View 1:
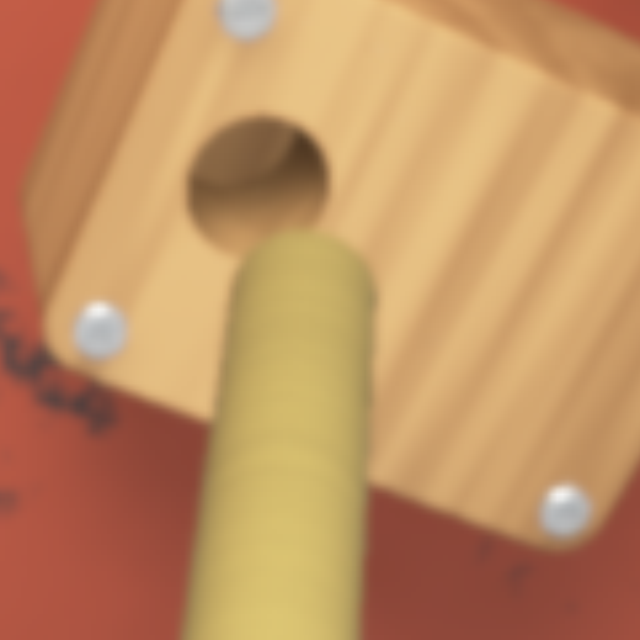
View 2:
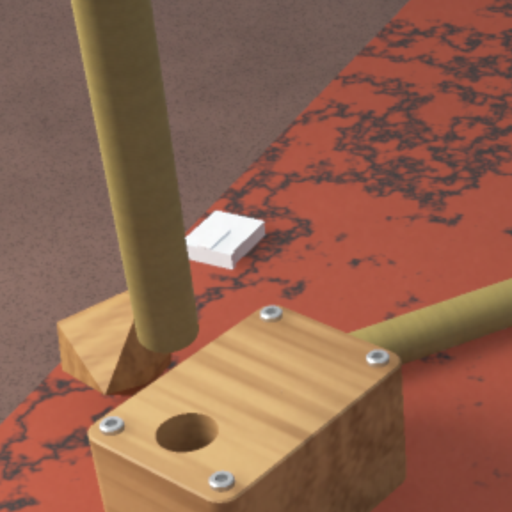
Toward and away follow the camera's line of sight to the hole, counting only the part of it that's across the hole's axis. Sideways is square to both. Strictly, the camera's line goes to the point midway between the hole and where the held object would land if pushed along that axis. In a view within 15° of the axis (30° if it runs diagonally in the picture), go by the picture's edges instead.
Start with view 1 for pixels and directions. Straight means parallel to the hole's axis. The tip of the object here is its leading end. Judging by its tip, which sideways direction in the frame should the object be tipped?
Left

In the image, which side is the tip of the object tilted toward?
Right
